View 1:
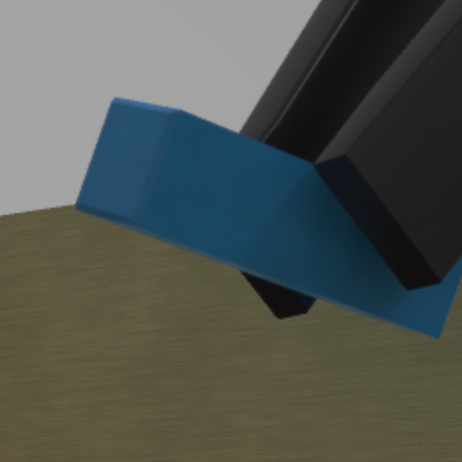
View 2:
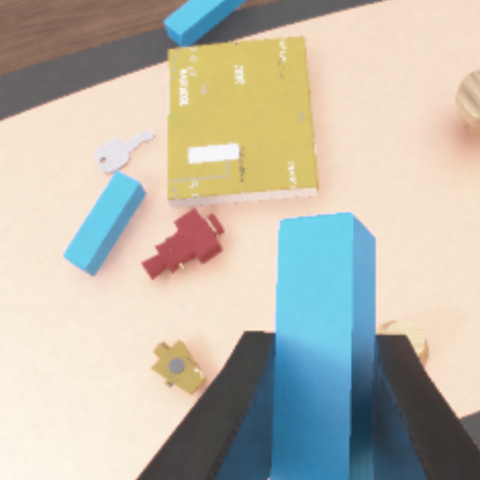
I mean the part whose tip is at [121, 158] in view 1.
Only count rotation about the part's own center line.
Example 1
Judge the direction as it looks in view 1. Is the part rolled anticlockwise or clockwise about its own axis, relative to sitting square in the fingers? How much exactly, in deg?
20° clockwise

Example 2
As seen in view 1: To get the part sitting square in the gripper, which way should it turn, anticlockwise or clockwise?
anticlockwise

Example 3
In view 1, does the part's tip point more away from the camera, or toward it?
toward

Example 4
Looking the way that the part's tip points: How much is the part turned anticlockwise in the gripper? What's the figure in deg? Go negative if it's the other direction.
20

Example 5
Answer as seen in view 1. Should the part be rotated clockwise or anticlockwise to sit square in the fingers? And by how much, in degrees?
20° anticlockwise
